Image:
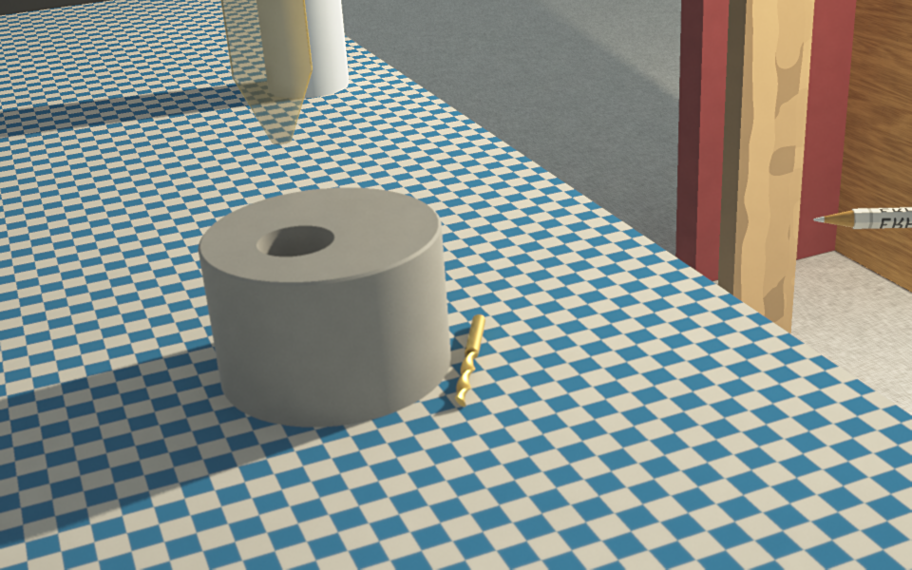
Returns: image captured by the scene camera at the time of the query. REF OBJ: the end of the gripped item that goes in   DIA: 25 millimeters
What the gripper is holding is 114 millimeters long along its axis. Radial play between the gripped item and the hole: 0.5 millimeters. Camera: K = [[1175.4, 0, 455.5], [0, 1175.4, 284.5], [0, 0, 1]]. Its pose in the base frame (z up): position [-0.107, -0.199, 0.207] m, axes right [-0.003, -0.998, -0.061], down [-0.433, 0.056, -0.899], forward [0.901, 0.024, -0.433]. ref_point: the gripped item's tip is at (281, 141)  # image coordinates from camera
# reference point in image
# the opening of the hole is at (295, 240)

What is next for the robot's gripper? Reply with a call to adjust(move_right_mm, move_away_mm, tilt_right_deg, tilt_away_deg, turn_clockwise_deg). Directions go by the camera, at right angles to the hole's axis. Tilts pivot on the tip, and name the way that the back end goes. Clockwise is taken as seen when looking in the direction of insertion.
adjust(0.3, 0.0, 0, 0, 0)

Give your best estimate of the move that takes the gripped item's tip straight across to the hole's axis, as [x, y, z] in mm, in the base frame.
[0.0, -0.3, 0.0]

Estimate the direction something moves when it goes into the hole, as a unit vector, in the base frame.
[0.00, 0.00, -1.00]
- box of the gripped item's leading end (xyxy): [271, 138, 291, 144]
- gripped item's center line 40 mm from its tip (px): (265, 16)
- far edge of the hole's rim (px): (293, 226)
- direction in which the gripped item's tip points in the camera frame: [0.06, 0.90, 0.43]
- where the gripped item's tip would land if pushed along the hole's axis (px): (294, 240)
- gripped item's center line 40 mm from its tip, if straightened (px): (265, 16)
